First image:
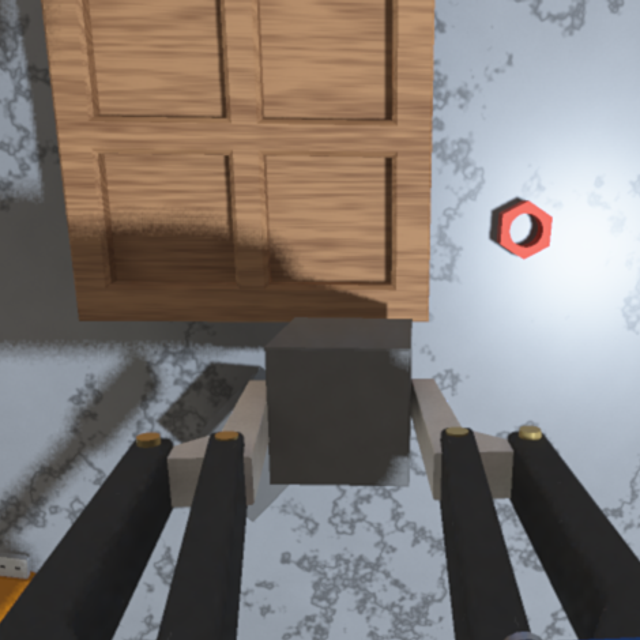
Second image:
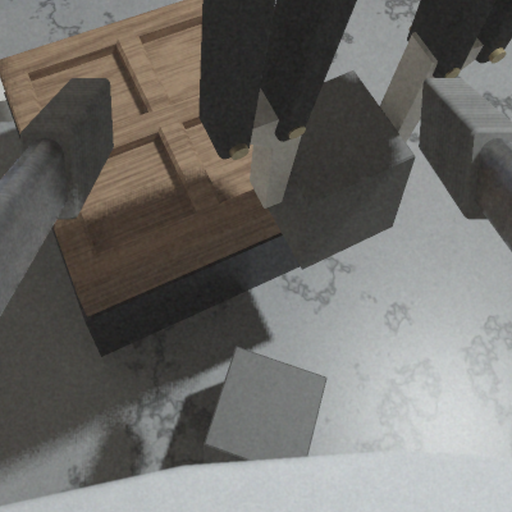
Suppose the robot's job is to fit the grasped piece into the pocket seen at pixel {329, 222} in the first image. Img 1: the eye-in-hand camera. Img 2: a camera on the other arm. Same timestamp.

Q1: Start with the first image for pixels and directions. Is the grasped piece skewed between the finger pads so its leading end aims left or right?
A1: right
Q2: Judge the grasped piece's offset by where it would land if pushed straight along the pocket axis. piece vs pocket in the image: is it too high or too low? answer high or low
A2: low
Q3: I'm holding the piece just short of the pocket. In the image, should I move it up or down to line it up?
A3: up
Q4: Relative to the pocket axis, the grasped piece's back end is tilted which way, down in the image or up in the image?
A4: up
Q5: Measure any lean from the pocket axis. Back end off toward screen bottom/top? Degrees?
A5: Toward screen top, 2.2°
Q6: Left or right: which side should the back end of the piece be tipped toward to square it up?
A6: Right
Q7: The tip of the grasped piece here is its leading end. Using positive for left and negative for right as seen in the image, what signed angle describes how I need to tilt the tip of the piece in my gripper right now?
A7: 3.1°
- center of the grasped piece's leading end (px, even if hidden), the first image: [354, 375]
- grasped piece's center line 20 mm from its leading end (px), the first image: [348, 391]
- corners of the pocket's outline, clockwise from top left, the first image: [262, 155], [392, 157], [391, 285], [268, 285]
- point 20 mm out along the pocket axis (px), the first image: [325, 227]
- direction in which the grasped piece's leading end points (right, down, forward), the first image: [0.01, -0.26, 0.96]
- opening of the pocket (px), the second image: [246, 141]
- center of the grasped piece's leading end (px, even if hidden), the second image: [322, 206]
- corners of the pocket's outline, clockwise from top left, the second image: [181, 121], [268, 88], [312, 163], [221, 200]
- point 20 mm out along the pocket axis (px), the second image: [248, 113]
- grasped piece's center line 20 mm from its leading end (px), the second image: [326, 178]
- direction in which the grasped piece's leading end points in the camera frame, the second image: [0.02, 0.57, 0.82]
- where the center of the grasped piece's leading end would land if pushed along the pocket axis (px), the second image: [316, 227]
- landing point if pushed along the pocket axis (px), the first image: [355, 361]
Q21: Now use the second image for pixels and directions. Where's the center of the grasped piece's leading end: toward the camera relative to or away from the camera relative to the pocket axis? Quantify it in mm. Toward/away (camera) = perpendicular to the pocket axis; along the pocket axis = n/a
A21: 30.5 mm toward
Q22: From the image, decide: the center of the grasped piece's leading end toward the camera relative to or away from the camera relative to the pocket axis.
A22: toward
